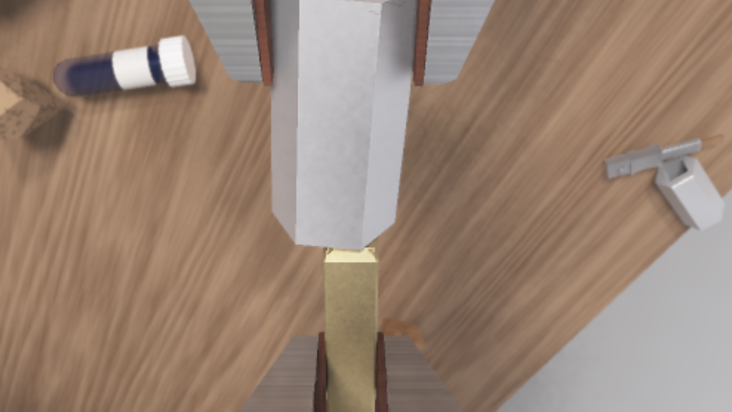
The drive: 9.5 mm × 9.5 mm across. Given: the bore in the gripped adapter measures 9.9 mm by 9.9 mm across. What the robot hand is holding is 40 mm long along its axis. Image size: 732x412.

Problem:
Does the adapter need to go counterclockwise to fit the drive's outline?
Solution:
Yes
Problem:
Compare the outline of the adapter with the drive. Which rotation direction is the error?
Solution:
Clockwise
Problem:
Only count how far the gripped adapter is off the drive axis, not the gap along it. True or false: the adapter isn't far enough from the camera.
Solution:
False
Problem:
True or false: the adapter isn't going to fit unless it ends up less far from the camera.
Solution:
True
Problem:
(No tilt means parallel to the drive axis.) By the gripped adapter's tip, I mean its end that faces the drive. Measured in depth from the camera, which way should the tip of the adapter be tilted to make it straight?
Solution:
Toward the camera
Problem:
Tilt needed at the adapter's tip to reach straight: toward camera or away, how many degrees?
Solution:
Toward, 2°
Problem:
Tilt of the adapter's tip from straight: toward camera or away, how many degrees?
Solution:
Away, 2°
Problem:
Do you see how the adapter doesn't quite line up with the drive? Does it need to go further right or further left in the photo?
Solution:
It needs to go further right.
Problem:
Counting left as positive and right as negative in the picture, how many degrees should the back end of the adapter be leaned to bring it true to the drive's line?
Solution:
3°
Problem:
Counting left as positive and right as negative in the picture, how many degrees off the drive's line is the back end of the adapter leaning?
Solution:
-3°
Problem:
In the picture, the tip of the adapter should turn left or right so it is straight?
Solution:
right
